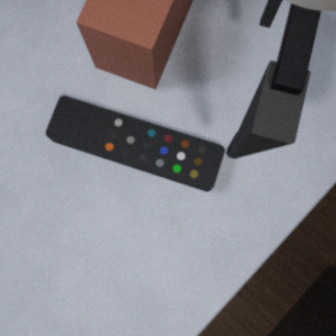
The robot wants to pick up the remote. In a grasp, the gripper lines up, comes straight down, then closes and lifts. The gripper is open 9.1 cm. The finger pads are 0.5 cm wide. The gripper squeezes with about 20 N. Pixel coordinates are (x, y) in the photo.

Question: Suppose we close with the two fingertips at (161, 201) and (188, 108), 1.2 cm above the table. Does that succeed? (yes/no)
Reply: yes
